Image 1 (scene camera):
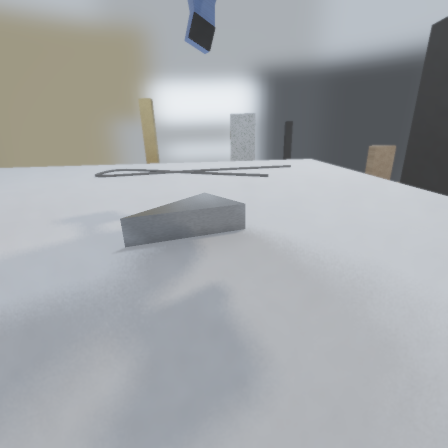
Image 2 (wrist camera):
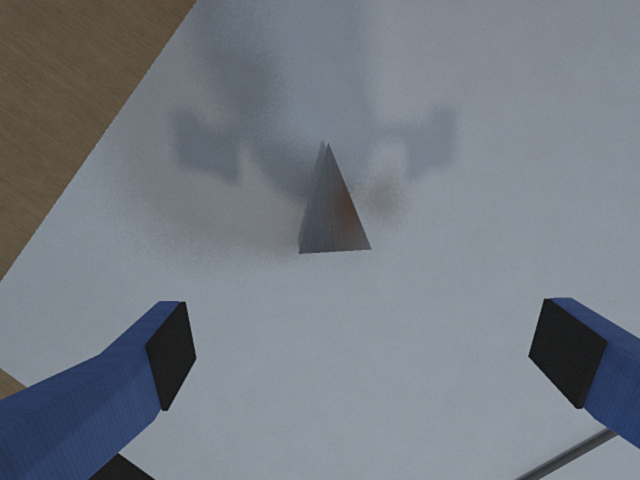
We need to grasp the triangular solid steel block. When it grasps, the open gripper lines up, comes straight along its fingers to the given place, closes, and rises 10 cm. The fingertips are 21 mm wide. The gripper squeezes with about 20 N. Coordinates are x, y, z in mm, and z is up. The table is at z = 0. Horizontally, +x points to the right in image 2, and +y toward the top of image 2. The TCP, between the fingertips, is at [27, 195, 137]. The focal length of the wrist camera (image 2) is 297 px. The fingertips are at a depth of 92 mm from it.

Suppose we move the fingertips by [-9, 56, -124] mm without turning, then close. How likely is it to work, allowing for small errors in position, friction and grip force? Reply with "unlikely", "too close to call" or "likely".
likely

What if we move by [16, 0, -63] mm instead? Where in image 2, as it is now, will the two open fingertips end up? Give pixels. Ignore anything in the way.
[276, 294] and [480, 292]

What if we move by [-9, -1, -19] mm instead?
[191, 317] and [475, 314]

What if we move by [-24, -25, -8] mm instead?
[132, 396] and [446, 395]

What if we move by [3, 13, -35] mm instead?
[233, 276] and [482, 274]
